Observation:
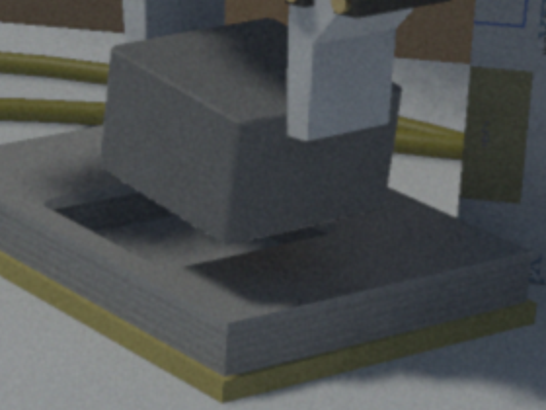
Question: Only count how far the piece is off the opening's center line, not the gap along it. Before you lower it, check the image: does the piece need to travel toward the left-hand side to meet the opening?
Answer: Yes

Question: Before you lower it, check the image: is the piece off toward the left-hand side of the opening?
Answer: No

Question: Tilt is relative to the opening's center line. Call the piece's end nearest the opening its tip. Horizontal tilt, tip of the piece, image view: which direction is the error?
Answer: Left

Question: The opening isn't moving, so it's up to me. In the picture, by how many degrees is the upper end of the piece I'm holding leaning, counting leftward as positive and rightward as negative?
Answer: -4°

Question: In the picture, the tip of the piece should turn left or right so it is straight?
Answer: right

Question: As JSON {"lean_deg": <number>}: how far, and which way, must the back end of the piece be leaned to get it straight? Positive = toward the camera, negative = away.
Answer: {"lean_deg": -4}

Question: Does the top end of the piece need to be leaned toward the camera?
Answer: No

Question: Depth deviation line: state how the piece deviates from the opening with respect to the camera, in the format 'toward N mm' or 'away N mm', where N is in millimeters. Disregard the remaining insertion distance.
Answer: toward 24.6 mm

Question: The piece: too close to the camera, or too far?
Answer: Too close

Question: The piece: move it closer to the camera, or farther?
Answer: Farther

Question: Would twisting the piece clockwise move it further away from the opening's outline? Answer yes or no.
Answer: No
